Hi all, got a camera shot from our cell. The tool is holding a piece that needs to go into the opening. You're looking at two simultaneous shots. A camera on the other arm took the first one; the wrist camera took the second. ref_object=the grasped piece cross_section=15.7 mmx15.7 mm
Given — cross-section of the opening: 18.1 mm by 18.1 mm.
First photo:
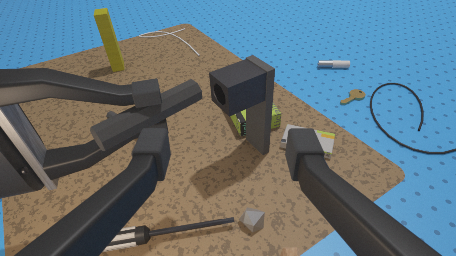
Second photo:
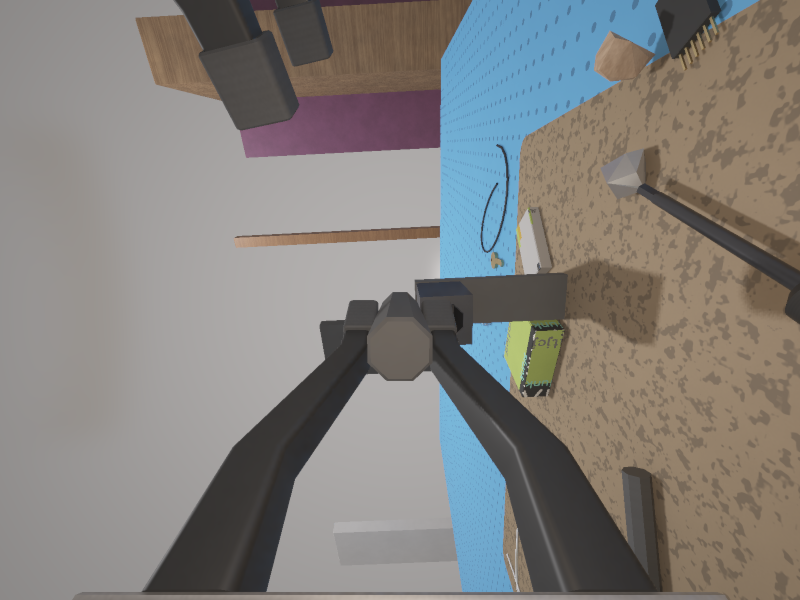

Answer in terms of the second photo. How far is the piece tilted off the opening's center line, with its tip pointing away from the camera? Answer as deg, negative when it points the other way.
7.9

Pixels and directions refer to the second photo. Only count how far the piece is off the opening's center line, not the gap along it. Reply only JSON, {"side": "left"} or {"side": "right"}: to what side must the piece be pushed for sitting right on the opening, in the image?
{"side": "right"}

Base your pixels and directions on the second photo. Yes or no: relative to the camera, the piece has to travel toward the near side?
No

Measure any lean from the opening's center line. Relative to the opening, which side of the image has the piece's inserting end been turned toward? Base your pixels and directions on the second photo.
Left

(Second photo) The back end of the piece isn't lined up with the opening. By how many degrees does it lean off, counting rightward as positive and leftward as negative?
+2.0°
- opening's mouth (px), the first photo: (219, 94)
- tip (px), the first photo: (196, 89)
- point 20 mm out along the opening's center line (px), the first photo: (198, 103)
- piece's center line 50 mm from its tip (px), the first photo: (132, 121)
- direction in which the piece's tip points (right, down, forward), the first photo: [0.75, -0.47, 0.48]
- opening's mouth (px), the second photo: (446, 321)
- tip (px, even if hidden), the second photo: (400, 308)
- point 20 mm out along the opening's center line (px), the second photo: (452, 333)
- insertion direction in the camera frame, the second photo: [0.00, -0.25, 0.97]
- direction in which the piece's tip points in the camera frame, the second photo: [0.00, -0.11, 0.99]
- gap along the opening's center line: 27.9 mm
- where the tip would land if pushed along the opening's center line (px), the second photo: (399, 294)
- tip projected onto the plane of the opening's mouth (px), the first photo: (228, 76)
